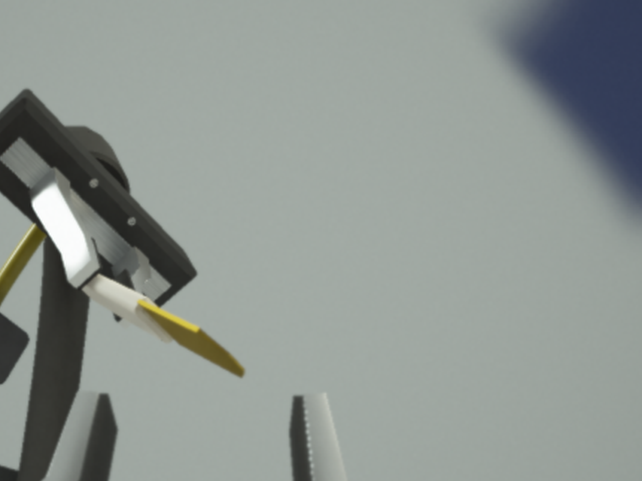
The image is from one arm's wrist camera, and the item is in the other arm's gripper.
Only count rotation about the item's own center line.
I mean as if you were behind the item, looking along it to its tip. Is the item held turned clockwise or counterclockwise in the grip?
counterclockwise

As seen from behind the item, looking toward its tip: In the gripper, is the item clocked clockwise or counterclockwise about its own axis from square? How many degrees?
4° counterclockwise

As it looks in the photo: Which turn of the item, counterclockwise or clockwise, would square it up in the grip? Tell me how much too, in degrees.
4° counterclockwise
